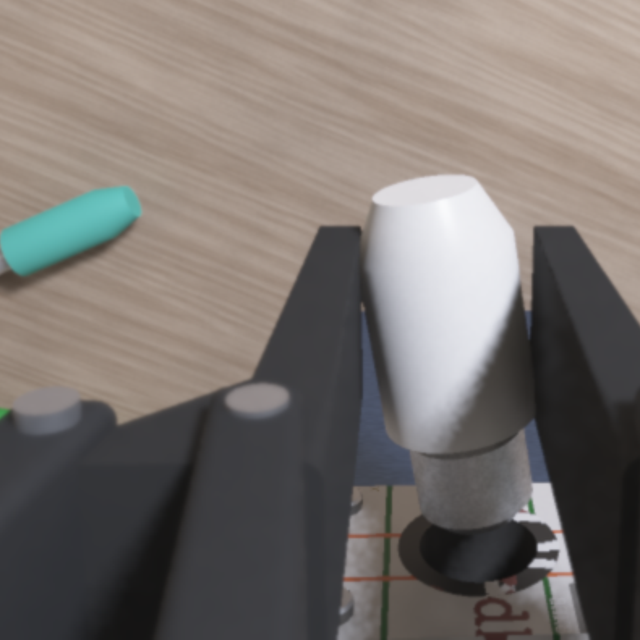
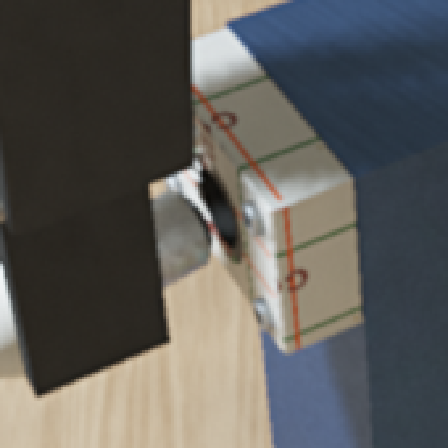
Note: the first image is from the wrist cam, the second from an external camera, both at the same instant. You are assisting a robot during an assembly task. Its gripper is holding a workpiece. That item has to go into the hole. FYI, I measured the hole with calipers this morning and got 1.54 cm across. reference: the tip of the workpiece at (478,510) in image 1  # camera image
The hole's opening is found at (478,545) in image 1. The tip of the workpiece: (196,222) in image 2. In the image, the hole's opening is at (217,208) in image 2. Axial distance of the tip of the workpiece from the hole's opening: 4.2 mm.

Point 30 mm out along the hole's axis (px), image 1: (482,329)
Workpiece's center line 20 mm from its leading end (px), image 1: (455,370)
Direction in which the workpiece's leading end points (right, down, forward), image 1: [0.15, 0.97, 0.21]
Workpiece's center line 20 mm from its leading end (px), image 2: (98,276)
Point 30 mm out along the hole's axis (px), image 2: (56,271)
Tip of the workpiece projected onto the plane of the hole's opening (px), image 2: (218,213)
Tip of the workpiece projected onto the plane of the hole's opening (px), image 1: (478,539)
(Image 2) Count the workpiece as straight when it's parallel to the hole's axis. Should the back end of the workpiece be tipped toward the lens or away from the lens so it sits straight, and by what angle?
Away from the lens, 6°
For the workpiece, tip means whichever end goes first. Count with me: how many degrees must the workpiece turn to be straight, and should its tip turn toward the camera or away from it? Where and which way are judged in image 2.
6 degrees, toward the camera.
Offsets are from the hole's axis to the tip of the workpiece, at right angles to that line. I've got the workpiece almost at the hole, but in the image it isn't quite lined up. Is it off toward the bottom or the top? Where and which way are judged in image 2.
bottom
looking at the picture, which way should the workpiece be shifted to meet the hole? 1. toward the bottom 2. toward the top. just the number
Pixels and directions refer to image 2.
2
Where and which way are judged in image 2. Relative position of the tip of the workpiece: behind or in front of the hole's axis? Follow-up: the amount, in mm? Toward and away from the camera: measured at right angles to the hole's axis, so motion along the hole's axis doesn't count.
0.9 mm behind
